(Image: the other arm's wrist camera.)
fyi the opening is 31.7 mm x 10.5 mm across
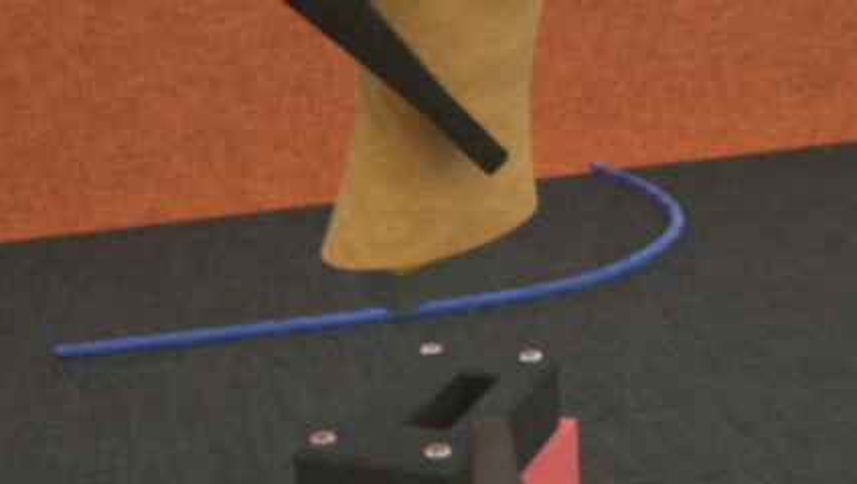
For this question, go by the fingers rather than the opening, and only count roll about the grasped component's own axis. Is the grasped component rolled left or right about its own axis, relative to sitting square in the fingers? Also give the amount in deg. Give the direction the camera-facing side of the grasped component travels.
Right, 29 degrees

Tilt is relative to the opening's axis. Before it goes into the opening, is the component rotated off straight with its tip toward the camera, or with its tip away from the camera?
It's rotated with its tip away from the camera.

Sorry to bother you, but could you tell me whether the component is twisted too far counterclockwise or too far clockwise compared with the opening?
Clockwise

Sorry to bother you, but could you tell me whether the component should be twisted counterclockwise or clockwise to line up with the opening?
Counterclockwise

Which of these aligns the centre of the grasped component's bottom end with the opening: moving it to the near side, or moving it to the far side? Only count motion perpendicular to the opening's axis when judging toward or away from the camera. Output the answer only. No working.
Far side
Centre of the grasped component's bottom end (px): [431, 288]
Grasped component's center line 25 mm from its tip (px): [441, 170]
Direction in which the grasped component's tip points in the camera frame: [-0.09, 0.81, 0.58]
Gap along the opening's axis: 26.5 mm
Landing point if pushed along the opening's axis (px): [441, 408]
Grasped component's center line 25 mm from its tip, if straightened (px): [420, 163]
